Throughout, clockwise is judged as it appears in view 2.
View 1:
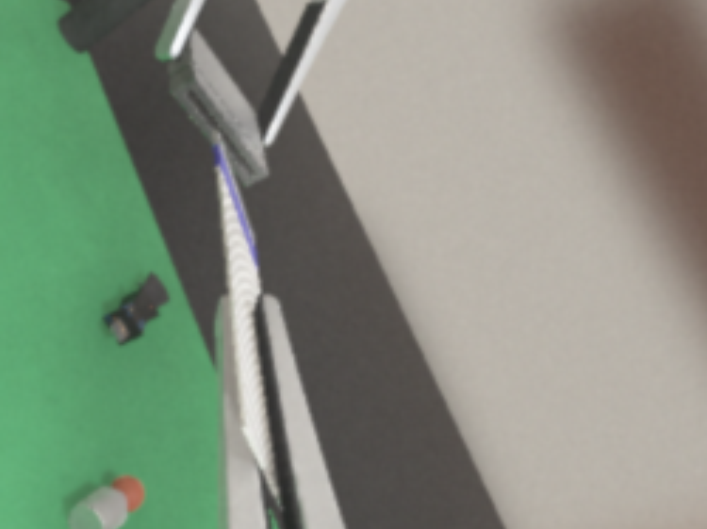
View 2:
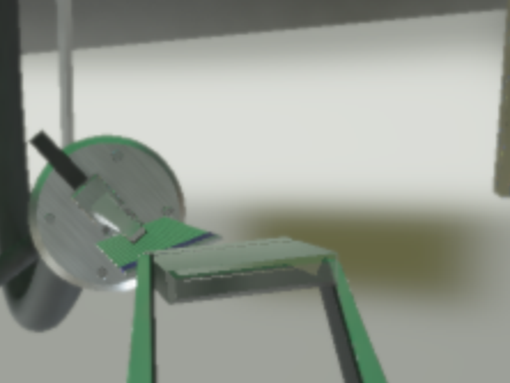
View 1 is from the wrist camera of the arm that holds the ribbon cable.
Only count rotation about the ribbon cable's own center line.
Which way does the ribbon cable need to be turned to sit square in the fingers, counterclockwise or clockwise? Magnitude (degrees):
Counterclockwise, 23°
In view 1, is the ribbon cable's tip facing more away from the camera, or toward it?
Away
